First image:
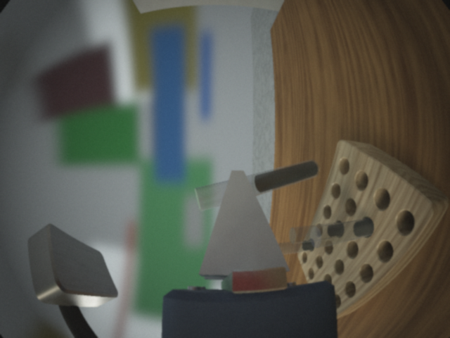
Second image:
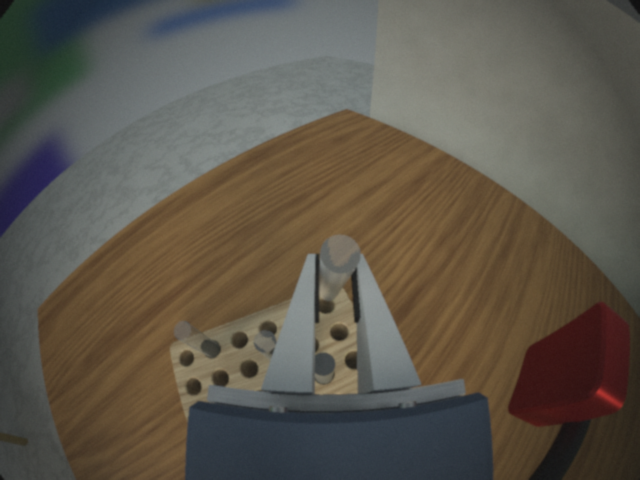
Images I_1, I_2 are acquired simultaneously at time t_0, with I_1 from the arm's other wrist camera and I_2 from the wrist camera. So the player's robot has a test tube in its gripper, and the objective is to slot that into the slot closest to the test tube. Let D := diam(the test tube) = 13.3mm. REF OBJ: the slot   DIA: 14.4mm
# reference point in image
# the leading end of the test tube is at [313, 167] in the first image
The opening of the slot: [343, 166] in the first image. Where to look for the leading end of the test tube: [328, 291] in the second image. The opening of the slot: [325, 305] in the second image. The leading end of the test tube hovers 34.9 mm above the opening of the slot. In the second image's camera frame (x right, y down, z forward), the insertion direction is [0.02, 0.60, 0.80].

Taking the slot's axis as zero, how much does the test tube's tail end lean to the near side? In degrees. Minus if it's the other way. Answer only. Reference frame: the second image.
18
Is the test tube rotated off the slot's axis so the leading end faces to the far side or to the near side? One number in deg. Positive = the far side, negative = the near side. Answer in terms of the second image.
18
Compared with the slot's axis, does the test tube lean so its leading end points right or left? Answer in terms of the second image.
Left
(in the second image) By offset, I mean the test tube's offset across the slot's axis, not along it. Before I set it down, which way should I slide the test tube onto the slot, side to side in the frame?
Left
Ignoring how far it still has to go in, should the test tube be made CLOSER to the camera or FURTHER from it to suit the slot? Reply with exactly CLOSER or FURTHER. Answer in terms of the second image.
FURTHER
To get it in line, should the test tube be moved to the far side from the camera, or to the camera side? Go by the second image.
To the far side from the camera, 4.5 mm.
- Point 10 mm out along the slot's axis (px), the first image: [335, 166]
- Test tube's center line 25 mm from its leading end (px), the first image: [288, 175]
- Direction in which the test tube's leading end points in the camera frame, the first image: [0.94, -0.22, 0.26]
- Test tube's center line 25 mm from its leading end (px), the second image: [330, 285]
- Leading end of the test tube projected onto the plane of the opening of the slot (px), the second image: [328, 310]
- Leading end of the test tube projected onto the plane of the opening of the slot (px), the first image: [346, 169]
